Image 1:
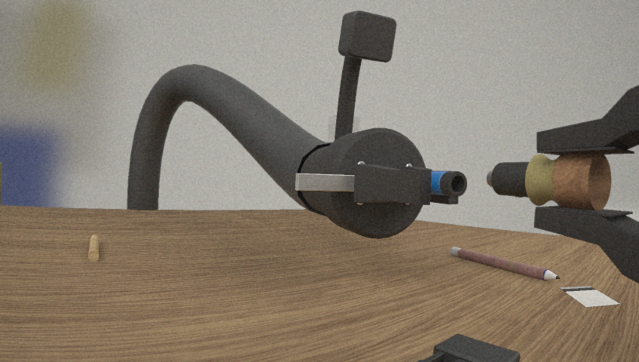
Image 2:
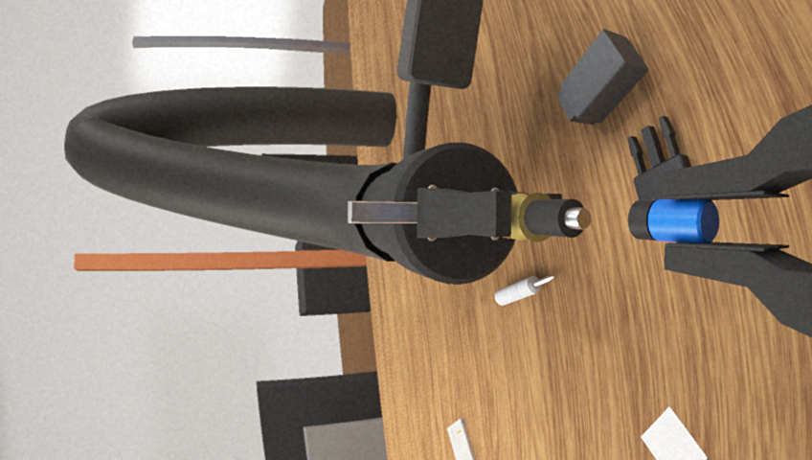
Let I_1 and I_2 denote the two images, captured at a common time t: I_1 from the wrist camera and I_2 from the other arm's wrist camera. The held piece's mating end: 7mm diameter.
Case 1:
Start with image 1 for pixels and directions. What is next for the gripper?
Move the held piece 2.9 mm toward the bottom of the picture. Then slide it straight in.
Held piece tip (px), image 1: (491, 178)
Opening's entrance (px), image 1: (458, 184)
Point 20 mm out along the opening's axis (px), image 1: (489, 185)
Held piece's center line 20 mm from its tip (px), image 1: (529, 179)
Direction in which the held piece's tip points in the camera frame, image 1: [-0.30, -0.01, 0.95]
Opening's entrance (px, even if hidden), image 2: (640, 219)
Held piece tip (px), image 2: (584, 218)
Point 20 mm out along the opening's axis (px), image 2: (593, 218)
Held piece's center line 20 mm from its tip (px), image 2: (546, 217)
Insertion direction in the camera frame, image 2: [0.33, 0.02, -0.94]
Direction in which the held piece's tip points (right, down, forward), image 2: [0.33, 0.02, -0.94]
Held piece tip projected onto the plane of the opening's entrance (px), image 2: (634, 220)
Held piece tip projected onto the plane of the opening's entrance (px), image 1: (458, 177)
